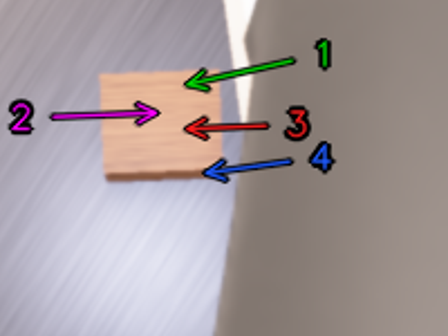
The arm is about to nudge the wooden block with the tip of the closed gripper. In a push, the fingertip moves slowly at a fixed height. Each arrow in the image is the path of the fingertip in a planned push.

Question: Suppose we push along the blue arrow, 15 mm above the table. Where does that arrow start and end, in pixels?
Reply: From (290, 161) to (206, 173)

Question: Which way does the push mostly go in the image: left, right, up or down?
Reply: left

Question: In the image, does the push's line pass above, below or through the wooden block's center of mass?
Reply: Below it

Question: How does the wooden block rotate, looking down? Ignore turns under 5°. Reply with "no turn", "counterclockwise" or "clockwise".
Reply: clockwise
